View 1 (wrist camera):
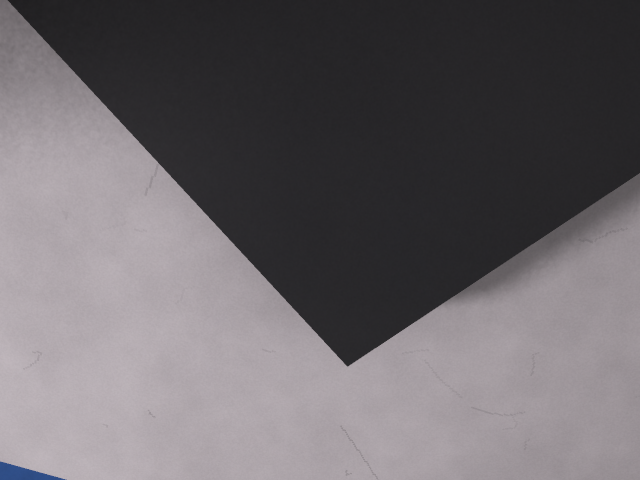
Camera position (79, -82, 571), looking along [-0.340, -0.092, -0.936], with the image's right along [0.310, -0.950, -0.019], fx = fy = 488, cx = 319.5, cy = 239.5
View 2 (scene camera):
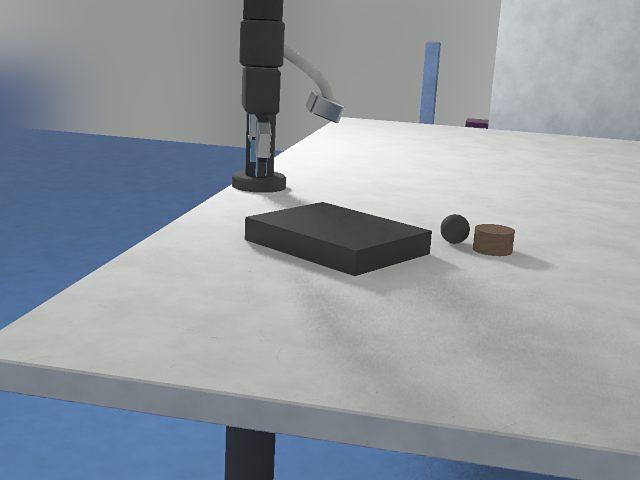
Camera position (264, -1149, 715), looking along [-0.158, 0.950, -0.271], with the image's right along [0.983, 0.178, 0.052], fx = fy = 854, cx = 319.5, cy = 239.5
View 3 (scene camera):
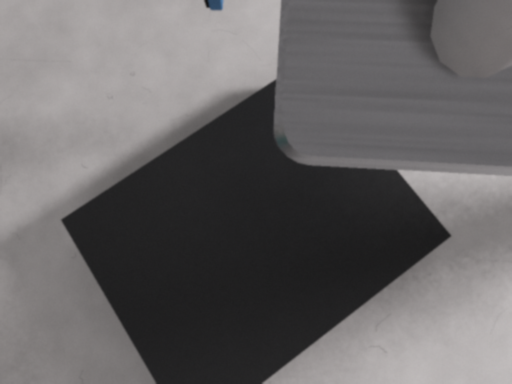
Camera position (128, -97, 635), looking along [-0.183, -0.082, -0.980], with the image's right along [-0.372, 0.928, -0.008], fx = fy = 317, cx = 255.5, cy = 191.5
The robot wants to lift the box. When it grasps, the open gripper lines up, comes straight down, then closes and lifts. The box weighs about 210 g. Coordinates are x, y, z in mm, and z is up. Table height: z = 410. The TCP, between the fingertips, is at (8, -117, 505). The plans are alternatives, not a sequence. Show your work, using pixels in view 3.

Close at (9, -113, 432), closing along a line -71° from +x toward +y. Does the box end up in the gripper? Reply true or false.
Open fingertips: (240, 84) and (361, 89)
Their height above the table: 22 mm
Way in: clear.
The fingers overlap it by 9 mm from their tips.
They meet a corner or a slope.
That's too steep for friction to hold.
Answer: false

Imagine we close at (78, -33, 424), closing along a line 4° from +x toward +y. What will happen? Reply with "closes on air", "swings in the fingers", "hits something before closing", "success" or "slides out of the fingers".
Open fingertips: (360, 286) and (391, 164)
Their height above the table: 14 mm
Way in: a finger hits the box at (358, 287).
Answer: hits something before closing
